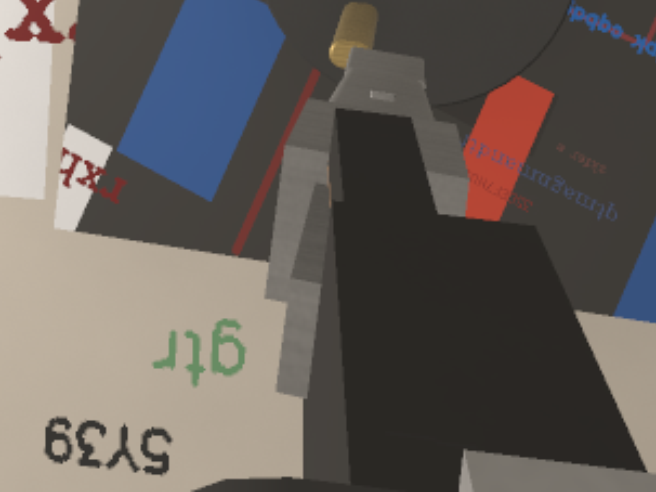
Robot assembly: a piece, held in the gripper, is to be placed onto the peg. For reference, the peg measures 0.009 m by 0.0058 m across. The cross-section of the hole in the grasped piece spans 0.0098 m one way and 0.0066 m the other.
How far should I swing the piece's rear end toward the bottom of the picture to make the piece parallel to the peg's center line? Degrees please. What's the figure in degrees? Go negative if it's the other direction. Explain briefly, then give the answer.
Leading end at (383, 81)
10 mm back along its center line: (382, 96)
If it were straight, that would be at (382, 96)
The difference has a component of 0.0 px toward the top of the picture
At about 5.51 px/mm, that's 0.0 / 5.51 = 0.0 mm
Its rear end leans asin(0.0 / 10) = 0° that way
Answer: 0
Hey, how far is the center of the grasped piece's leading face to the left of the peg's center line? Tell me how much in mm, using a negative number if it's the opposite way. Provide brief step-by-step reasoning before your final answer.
Leading end at (383, 81), peg at (349, 55)
Gap along the axis ≈ 15.9 mm
Pushed straight on, it lands at (386, 60)
Its miss has a component of 36.4 px to the right
Scale that way ≈ 4.66 px/mm
Offset = 36.4 / 4.66 = 7.8 mm
Answer: -7.8
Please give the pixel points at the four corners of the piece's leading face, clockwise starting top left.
(350, 45), (424, 58), (417, 118), (343, 104)
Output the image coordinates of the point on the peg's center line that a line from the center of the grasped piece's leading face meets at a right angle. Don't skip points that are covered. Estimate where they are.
(344, 76)
